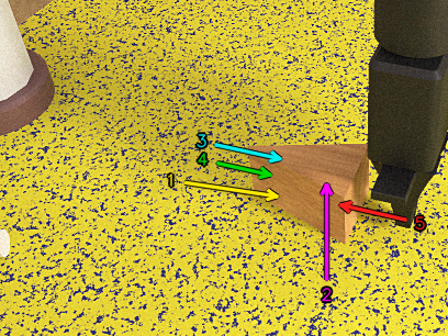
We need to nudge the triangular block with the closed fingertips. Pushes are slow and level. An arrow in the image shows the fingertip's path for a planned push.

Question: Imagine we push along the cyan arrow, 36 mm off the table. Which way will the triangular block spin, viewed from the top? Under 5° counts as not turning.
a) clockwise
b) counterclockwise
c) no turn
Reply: c
